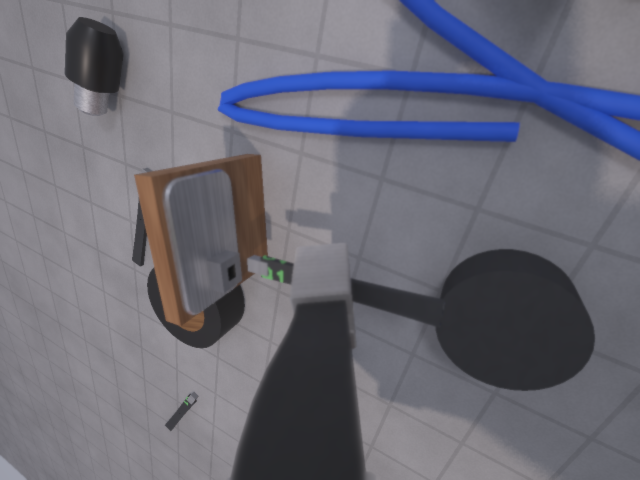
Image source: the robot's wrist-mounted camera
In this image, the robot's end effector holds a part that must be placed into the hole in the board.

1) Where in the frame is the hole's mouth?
(231, 272)
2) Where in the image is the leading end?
(250, 263)
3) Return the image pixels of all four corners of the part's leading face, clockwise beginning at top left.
(247, 258), (253, 254), (254, 267), (247, 271)
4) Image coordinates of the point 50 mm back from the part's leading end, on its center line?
(399, 302)
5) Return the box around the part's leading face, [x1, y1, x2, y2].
[247, 254, 254, 271]
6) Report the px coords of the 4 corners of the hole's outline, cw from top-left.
(227, 268), (234, 263), (236, 276), (228, 281)
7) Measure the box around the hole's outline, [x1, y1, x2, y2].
[227, 263, 236, 281]
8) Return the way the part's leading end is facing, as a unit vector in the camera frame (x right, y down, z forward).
[-0.89, -0.18, 0.42]
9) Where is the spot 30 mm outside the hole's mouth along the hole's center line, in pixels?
(308, 291)
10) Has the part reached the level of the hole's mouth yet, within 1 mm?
no
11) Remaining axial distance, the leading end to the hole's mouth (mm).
8.9 mm
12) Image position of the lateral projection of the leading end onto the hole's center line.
(252, 278)
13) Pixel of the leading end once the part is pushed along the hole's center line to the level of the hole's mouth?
(229, 258)
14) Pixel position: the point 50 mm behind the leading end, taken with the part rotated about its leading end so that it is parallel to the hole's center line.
(401, 297)
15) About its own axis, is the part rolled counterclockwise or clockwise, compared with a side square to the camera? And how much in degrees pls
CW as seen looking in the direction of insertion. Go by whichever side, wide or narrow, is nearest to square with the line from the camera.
Unclear from this view: somewhere between 24 degrees counterclockwise and 52 degrees counterclockwise. I'd look again from closer, or from another side.
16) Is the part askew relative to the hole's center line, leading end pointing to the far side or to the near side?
far side
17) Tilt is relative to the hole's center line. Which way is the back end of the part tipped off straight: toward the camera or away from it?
The back end is tipped toward the camera.
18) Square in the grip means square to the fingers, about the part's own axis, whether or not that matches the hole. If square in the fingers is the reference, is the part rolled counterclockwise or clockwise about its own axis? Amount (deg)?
Unclear from this view: probably between 40 degrees clockwise and 12 degrees clockwise. I'd look again from closer, or from another side.
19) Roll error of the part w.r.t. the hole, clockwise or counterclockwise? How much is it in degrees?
Can't tell exactly from this view: somewhere between 6 degrees clockwise and 23 degrees counterclockwise. I'd look again from closer, or from another side.
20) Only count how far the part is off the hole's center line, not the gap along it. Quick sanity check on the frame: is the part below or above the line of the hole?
Above
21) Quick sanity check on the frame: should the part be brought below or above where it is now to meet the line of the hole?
Below
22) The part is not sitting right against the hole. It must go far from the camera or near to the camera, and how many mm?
Far from the camera, by 3.4 mm.
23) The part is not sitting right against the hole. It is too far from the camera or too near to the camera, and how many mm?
Too near to the camera, by 3.4 mm.
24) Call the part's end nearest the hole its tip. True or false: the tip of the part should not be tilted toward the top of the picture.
True
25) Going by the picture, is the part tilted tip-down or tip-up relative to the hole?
tip-up
